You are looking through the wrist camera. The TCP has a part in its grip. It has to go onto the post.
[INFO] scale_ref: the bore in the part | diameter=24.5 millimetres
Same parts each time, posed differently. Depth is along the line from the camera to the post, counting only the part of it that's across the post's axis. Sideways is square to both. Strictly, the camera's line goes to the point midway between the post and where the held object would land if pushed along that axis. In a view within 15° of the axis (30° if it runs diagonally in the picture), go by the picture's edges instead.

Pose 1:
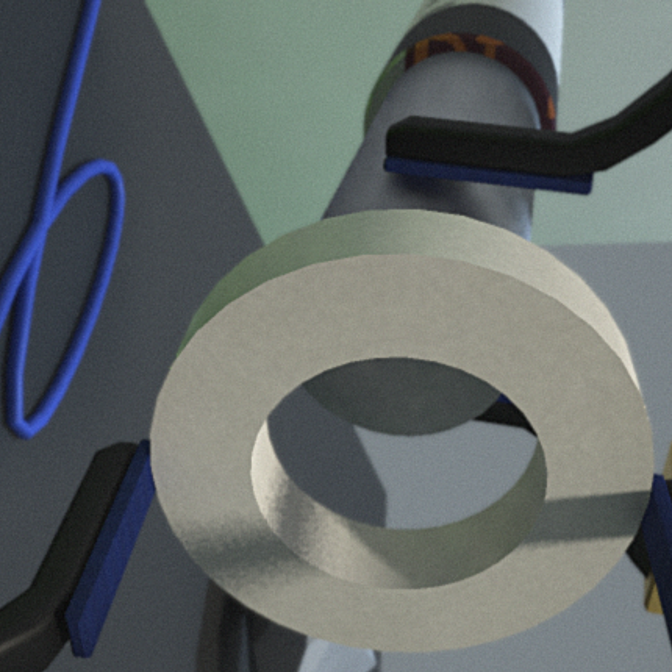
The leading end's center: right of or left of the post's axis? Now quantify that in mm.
2.7 mm right
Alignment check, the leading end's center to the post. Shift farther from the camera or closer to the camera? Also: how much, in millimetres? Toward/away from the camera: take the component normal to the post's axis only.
1.8 mm closer
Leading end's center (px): (401, 426)

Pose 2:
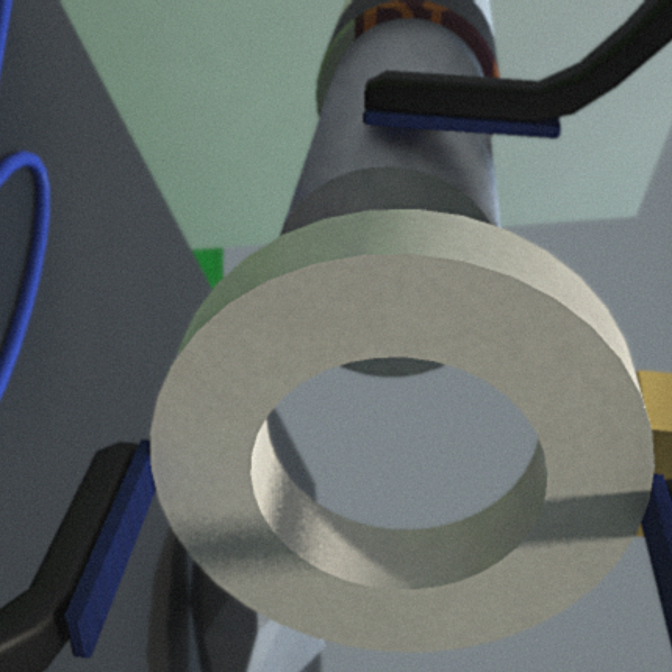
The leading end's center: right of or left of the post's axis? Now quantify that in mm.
2.5 mm right
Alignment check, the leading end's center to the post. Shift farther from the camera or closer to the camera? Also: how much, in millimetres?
4.2 mm closer
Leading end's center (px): (401, 426)

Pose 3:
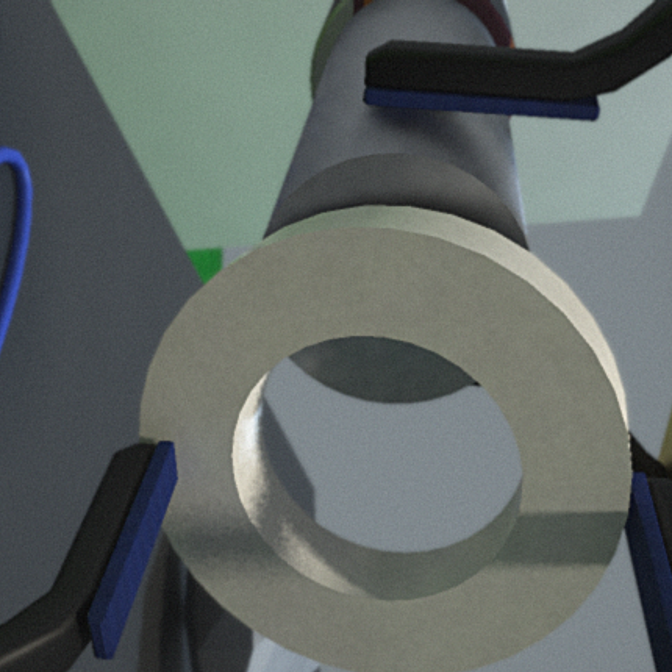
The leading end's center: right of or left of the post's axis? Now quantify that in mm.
1.0 mm right
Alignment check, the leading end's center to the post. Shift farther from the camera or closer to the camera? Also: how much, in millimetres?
12.1 mm closer
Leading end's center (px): (391, 435)

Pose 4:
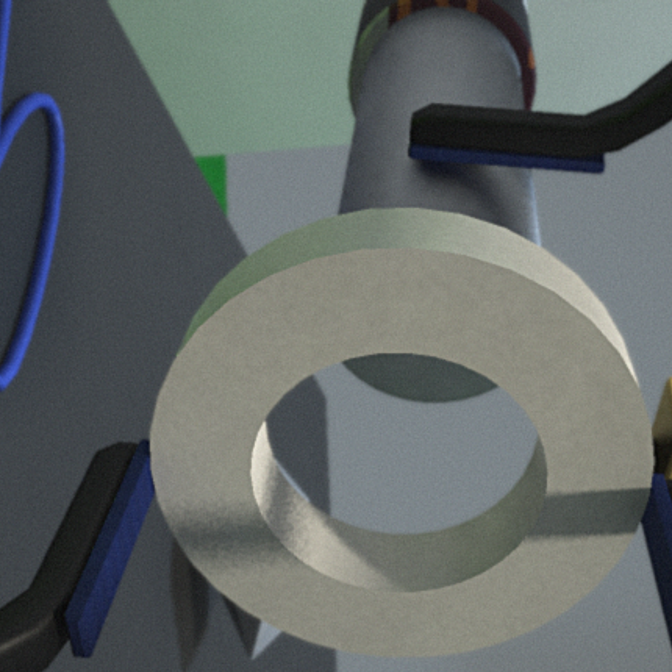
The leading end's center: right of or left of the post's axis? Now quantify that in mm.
2.6 mm left
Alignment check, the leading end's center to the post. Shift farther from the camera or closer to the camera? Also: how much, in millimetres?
1.9 mm farther
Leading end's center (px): (400, 428)

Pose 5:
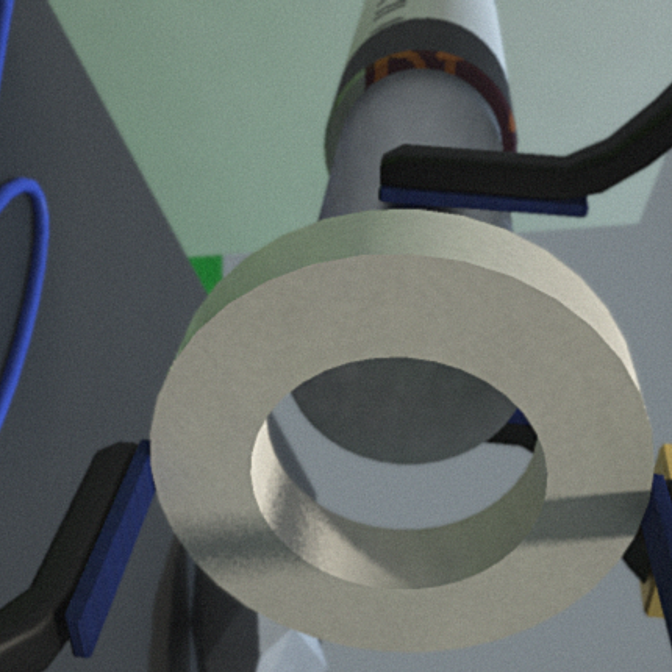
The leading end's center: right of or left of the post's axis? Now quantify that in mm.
0.0 mm
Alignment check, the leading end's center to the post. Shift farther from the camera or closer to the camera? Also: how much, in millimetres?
0.0 mm
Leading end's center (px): (401, 426)

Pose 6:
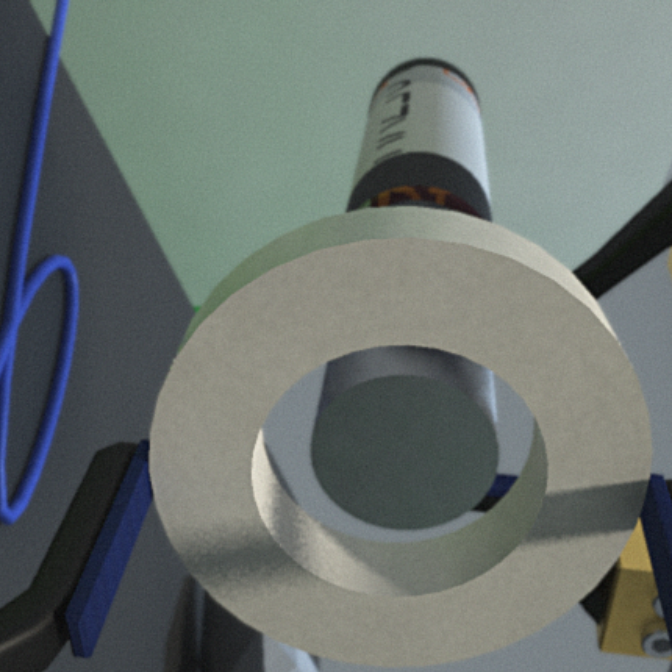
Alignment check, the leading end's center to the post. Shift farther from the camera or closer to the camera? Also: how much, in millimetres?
22.1 mm farther
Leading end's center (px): (397, 432)

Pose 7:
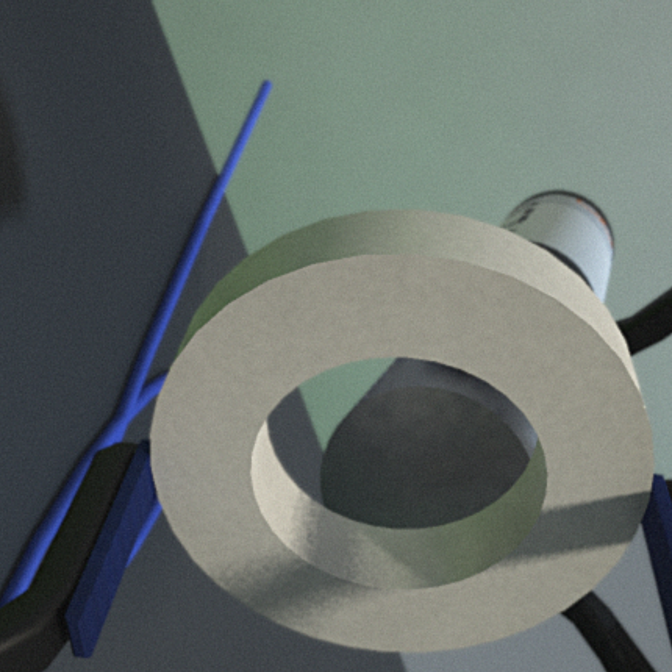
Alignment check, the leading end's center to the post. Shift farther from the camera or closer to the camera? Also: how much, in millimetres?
11.5 mm farther
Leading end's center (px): (401, 426)

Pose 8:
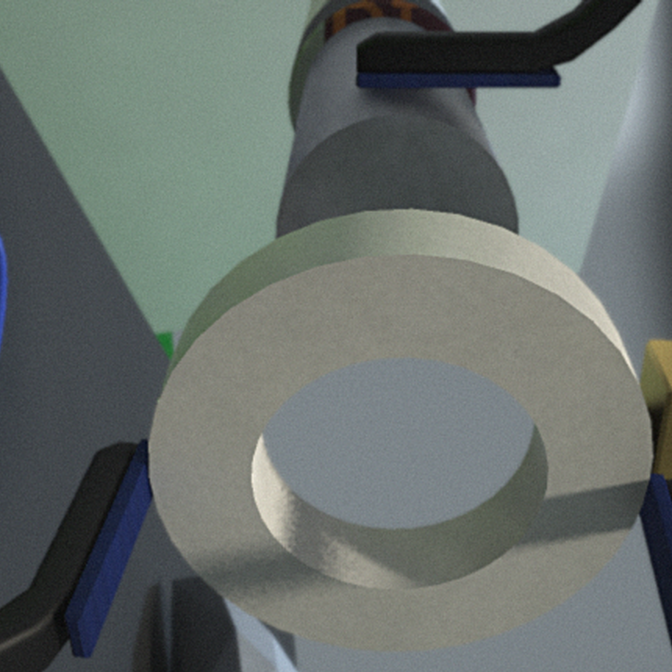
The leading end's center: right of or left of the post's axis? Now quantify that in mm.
1.5 mm left
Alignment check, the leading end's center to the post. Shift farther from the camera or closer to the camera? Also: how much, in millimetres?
11.1 mm closer
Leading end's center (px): (397, 426)
